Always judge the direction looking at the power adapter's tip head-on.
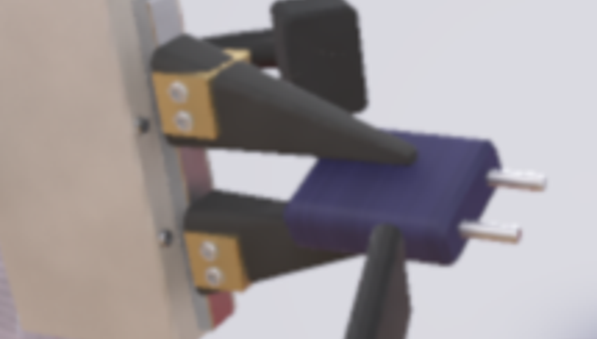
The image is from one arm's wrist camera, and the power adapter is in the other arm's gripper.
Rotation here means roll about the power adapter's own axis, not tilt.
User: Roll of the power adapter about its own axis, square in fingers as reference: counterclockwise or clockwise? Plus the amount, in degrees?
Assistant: 18° counterclockwise
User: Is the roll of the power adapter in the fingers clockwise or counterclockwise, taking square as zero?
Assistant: Counterclockwise
